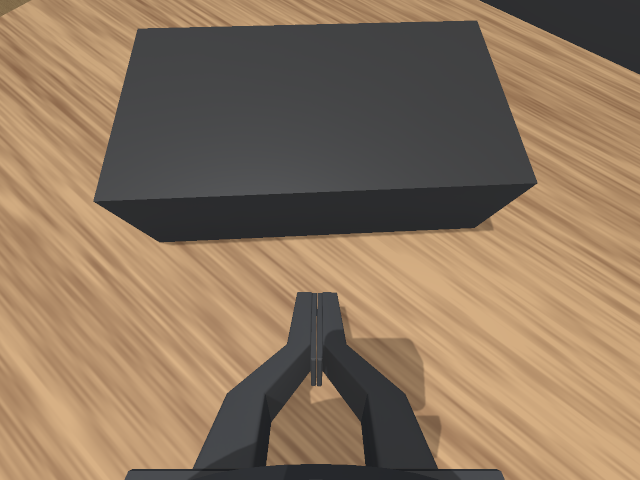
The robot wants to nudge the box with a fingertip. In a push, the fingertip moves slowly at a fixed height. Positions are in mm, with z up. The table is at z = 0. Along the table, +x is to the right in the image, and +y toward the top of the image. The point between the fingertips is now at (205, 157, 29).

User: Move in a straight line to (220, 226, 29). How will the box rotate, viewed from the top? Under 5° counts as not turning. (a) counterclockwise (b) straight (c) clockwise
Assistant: a
